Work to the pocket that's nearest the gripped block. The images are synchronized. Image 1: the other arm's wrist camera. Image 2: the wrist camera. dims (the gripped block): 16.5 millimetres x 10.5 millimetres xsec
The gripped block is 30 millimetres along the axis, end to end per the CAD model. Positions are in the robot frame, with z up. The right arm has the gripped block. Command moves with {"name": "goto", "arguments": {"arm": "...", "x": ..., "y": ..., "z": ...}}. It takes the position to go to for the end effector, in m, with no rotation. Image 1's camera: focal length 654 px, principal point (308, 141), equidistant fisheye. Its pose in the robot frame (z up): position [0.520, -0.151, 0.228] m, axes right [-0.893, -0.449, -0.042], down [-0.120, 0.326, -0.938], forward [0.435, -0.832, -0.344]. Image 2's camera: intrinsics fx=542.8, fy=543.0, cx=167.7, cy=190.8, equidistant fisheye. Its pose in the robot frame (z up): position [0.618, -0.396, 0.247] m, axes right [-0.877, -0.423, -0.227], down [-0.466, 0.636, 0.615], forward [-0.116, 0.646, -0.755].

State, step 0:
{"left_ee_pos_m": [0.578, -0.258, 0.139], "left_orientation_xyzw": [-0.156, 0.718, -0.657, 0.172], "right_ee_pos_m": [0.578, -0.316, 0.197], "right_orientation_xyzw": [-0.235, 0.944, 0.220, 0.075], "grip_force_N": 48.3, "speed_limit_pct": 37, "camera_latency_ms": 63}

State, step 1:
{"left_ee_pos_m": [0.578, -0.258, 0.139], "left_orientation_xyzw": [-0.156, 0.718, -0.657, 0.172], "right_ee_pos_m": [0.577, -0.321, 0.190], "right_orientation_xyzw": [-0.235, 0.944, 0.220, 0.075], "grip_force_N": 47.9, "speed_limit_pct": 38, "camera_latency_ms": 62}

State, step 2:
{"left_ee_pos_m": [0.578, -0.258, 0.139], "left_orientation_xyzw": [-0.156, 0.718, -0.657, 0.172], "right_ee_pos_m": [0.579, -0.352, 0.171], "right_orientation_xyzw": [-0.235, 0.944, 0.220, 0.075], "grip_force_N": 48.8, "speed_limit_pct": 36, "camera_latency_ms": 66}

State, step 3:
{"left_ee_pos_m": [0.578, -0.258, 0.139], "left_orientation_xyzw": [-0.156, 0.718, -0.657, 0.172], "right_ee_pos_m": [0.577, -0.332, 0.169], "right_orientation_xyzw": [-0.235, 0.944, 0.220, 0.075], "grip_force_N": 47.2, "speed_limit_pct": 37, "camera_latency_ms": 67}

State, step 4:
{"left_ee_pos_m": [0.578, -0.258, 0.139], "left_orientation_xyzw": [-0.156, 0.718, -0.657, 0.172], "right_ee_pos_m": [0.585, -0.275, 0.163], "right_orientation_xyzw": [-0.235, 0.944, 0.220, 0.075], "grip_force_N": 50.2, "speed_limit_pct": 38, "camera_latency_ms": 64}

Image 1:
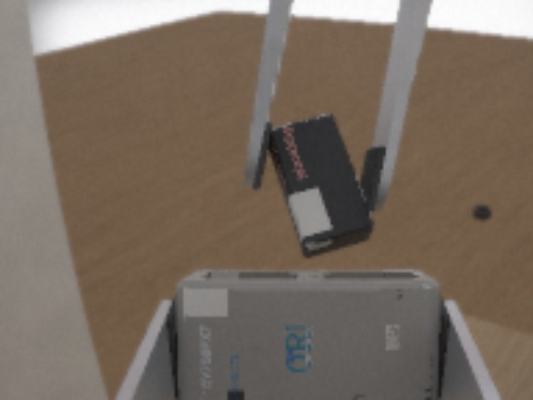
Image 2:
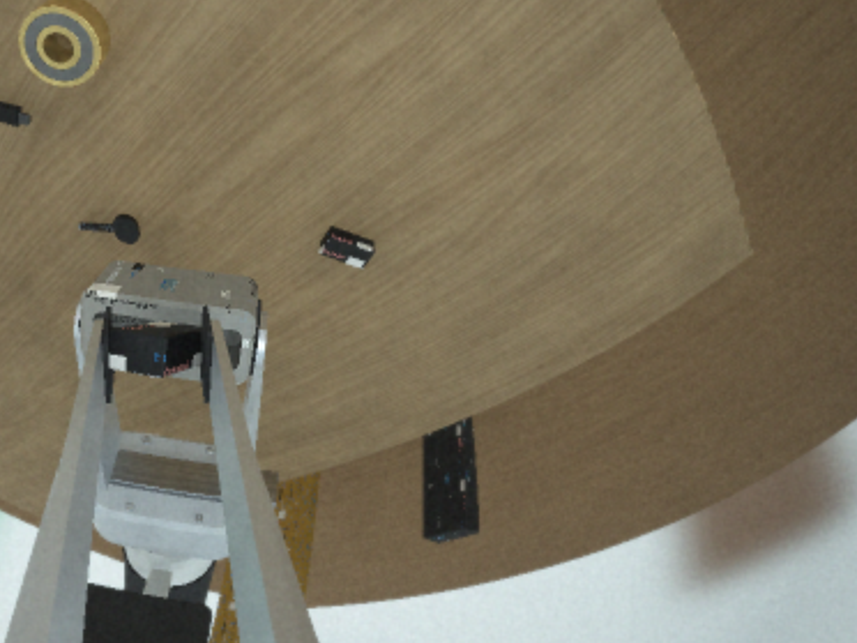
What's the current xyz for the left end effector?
[0.578, -0.258, 0.139]
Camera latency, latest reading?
64 ms
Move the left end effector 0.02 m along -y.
{"name": "goto", "arguments": {"arm": "left", "x": 0.578, "y": -0.278, "z": 0.139}}
